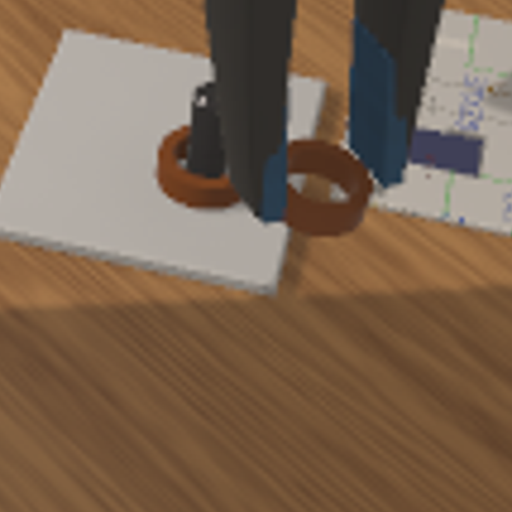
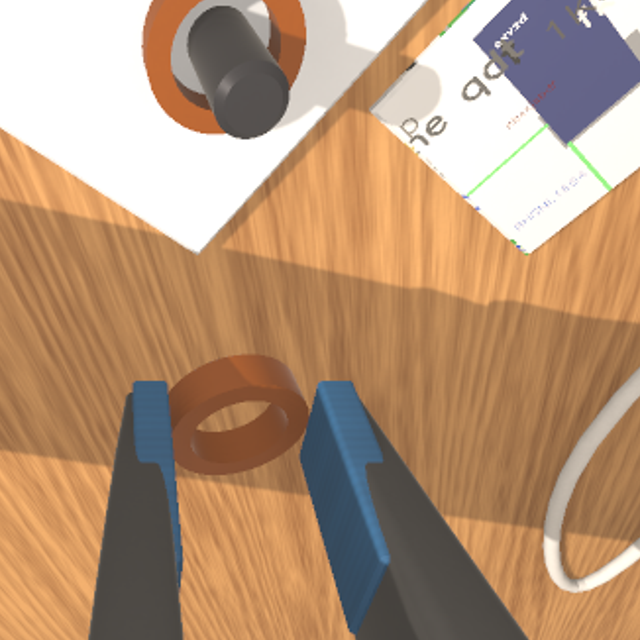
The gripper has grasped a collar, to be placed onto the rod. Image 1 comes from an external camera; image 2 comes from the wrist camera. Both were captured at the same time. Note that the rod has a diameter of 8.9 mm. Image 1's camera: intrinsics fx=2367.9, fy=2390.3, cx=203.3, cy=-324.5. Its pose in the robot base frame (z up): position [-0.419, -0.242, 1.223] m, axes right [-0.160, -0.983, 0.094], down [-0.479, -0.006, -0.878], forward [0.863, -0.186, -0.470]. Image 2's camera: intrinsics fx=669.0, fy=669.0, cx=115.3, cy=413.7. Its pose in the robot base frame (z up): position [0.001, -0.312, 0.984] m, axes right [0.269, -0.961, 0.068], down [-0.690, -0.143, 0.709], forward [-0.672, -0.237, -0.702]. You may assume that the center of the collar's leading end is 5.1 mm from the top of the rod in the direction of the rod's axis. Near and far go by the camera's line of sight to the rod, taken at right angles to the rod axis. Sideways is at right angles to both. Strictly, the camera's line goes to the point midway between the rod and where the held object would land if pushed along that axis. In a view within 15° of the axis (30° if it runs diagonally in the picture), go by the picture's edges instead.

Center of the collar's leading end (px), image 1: [313, 199]
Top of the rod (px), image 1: [214, 91]
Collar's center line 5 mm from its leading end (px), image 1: [319, 181]
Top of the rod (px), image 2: [253, 104]
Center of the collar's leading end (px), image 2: [227, 402]
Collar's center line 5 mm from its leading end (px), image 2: [236, 426]
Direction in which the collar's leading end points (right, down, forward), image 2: [-0.16, -0.76, 0.63]
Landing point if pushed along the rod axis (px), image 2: [222, 379]
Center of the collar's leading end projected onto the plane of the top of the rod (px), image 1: [310, 219]
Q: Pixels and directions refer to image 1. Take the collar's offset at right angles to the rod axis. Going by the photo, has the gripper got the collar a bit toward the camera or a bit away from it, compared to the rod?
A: A bit toward the camera, 36.1 mm.
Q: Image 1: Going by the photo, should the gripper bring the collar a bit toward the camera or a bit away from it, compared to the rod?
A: A bit away from the camera, 36.1 mm.
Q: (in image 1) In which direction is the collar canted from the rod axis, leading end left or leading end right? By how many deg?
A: 7 degrees left
